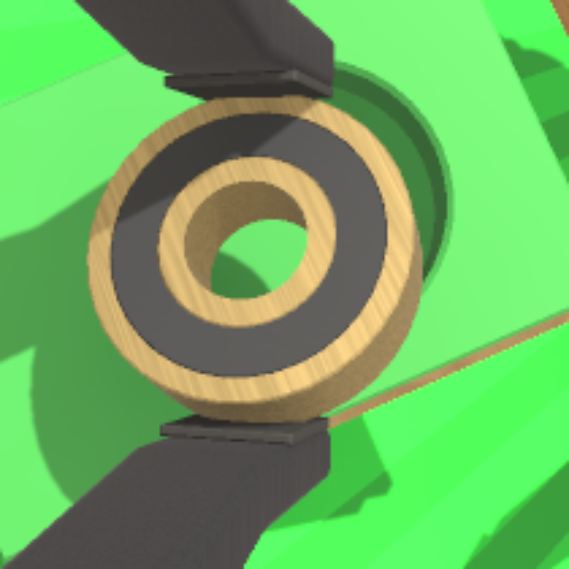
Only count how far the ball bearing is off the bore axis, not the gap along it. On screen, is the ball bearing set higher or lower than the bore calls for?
lower
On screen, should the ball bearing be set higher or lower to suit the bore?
higher
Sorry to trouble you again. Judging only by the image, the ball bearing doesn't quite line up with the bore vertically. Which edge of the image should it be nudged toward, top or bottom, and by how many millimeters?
Top, 12 mm
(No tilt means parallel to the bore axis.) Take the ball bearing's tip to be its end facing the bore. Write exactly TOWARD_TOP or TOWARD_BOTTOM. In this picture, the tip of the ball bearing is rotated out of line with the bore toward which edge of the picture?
TOWARD_BOTTOM
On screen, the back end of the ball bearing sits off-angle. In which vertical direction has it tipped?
Up
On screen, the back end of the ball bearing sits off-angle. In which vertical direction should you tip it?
Down
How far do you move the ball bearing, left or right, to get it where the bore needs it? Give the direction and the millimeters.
6 mm right
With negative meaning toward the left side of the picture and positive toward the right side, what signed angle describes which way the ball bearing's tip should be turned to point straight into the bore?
-13°
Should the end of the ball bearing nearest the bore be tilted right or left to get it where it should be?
left
